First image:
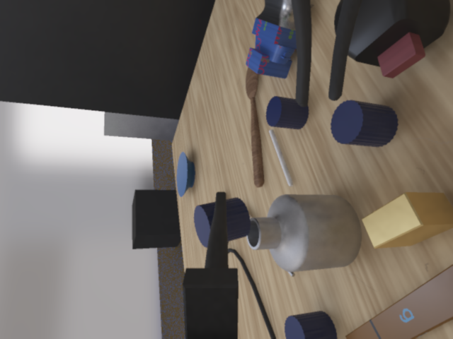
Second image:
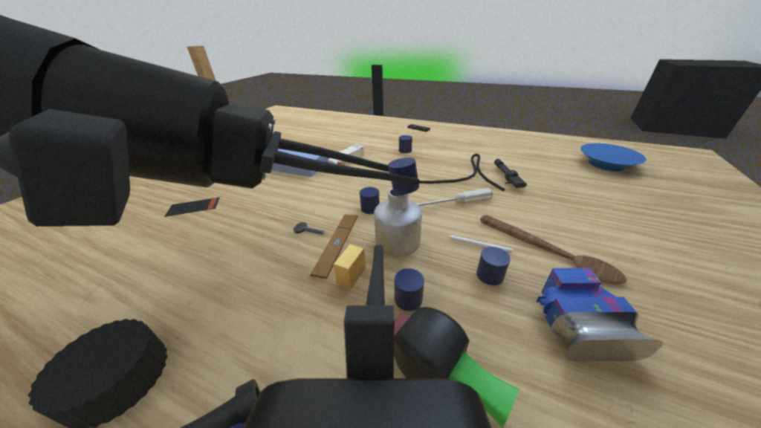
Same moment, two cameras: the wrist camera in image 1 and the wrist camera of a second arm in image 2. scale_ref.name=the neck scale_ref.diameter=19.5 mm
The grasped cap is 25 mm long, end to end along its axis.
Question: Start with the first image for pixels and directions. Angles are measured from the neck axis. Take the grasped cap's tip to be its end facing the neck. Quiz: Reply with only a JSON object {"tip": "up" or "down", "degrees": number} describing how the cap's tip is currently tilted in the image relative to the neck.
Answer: {"tip": "up", "degrees": 11}

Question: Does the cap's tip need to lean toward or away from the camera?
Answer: It needs to lean toward the camera.

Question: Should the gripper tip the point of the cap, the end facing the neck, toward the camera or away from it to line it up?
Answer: Toward the camera
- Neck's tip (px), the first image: (252, 233)
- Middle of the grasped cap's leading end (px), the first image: (239, 217)
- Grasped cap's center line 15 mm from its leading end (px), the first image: (217, 222)
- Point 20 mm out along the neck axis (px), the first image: (222, 234)
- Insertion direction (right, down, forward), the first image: [0.93, 0.04, 0.37]
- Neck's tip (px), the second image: (398, 192)
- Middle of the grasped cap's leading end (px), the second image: (406, 188)
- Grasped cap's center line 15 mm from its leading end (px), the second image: (403, 173)
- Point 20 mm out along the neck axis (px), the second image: (398, 173)
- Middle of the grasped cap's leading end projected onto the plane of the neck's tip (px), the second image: (405, 196)
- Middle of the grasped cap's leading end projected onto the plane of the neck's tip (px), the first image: (252, 216)
